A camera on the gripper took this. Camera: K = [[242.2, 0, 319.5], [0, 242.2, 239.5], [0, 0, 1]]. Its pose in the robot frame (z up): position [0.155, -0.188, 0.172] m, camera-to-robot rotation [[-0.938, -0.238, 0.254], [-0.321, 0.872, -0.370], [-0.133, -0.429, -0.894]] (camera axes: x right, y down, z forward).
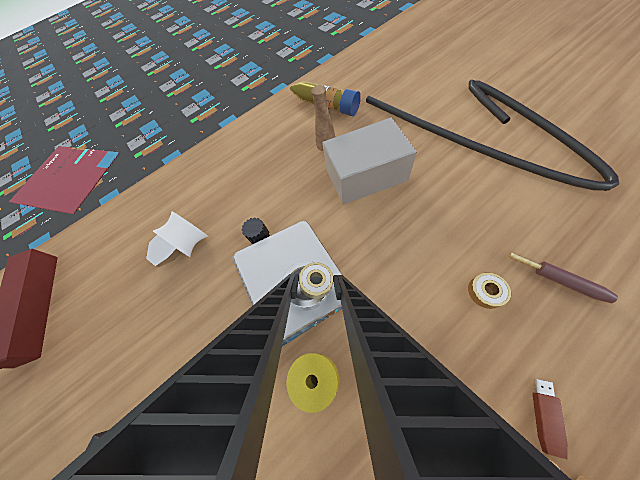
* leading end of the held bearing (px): x=315, y=282
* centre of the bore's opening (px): x=305, y=282
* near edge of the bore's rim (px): x=307, y=299
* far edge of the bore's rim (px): x=303, y=267
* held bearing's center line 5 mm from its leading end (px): x=316, y=279
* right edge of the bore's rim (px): x=322, y=279
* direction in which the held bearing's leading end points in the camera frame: [-0.03, 0.49, 0.87]
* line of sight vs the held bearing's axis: 20°
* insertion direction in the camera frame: [0.02, 0.49, 0.87]
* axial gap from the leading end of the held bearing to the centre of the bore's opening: 1 mm
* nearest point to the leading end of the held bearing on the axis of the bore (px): x=305, y=282
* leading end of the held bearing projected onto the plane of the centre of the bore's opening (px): x=316, y=282

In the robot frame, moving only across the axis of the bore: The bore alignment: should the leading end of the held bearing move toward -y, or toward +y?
+y

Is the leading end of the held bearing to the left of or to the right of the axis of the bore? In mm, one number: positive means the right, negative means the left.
7

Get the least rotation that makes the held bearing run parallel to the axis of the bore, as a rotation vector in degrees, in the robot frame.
[-1, 3, 0]

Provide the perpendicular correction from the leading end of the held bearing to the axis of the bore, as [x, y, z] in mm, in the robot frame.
[6.6, 2.0, 0.8]

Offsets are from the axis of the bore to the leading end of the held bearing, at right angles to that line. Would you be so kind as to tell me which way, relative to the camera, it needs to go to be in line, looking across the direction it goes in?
Away from the camera

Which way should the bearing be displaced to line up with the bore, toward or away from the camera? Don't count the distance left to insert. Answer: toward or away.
away

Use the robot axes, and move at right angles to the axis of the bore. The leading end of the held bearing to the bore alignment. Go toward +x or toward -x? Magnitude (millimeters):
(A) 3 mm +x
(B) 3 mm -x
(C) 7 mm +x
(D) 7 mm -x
C
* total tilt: 3°
